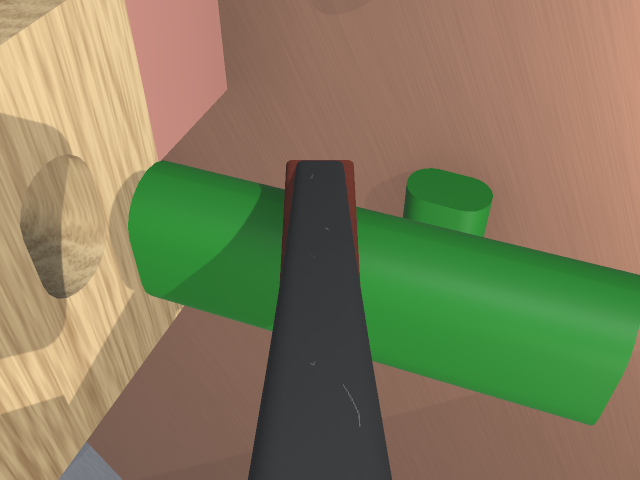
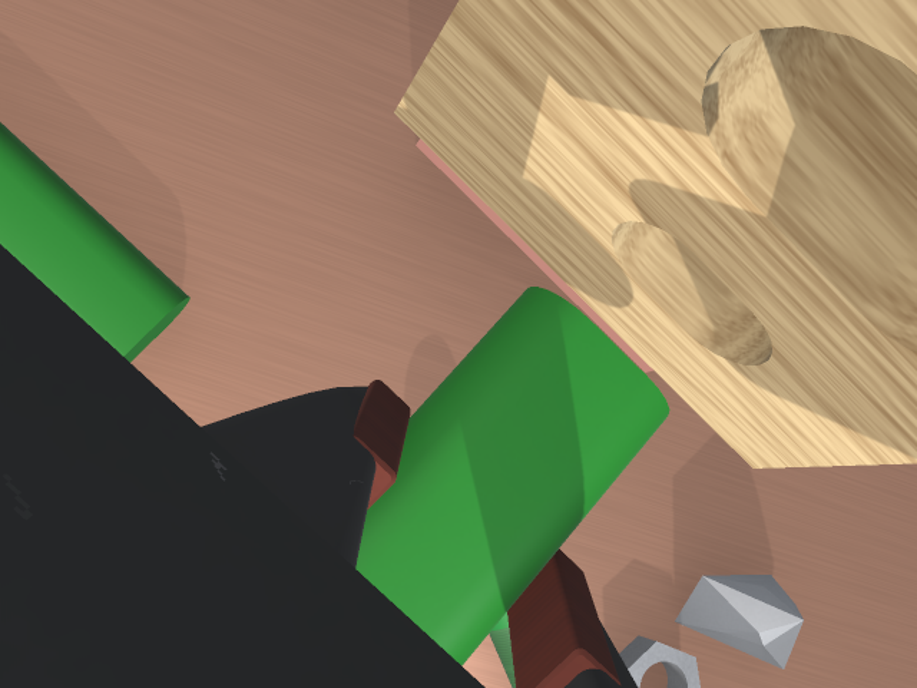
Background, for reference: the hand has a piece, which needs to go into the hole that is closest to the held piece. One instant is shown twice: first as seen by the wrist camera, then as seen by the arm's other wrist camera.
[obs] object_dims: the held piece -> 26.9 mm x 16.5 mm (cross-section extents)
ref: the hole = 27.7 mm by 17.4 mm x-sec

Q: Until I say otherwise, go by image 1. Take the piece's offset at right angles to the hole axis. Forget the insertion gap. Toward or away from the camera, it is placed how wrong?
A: Too far away from the camera
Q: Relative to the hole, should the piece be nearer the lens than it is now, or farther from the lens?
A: Nearer
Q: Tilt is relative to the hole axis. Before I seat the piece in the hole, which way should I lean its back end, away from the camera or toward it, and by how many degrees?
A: Toward the camera, by 2 degrees.
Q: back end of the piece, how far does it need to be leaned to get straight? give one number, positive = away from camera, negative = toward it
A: -2°
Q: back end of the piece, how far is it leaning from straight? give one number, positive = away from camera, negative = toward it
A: +2°
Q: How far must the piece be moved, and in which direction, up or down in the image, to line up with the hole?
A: 5 mm down
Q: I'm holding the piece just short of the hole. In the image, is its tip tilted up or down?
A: Down
